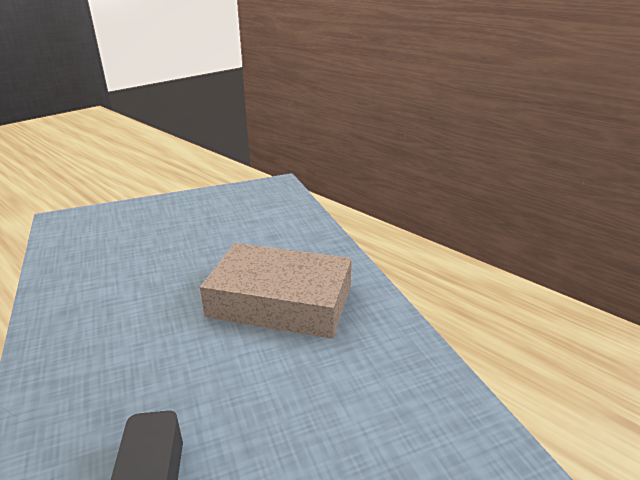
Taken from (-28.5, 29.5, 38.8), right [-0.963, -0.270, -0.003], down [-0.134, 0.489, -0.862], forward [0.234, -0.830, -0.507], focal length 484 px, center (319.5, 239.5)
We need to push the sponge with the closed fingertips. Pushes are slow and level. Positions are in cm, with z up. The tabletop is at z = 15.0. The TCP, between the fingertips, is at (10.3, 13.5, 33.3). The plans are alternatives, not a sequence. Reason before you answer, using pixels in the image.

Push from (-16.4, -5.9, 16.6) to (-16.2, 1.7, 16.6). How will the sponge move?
Center of mass: (279, 286)
Path: (297, 242) to (265, 290)
Looking along the push, its line passes 0.8 cm right of the center of mass.
Pushing on the right turns it counterclockwise.
Answer: It slides, and turns counterclockwise by about 30° (seen from above).

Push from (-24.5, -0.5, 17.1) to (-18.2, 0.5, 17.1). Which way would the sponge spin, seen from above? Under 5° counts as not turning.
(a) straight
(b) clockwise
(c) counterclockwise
Center of mass: (279, 286)
Path: (376, 286) to (295, 281)
The line of the push goes through the center of mass.
That leaves almost no lever to turn it.
Answer: a

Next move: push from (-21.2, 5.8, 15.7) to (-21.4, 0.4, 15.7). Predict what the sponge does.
Center of mass: (279, 286)
Path: (313, 347) to (334, 301)
Looking along the push, its line passes 4.4 cm right of the center of mass.
Pushing on the right turns it counterclockwise.
Answer: It slides, and turns counterclockwise by about 35° (seen from above).

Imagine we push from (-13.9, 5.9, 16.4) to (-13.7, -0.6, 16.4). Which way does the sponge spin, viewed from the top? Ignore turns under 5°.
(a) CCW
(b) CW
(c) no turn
Center of mass: (279, 286)
Path: (213, 321) to (247, 271)
Looking along the push, its line passes 3.3 cm left of the center of mass.
Pushing on the left turns it clockwise.
Answer: b
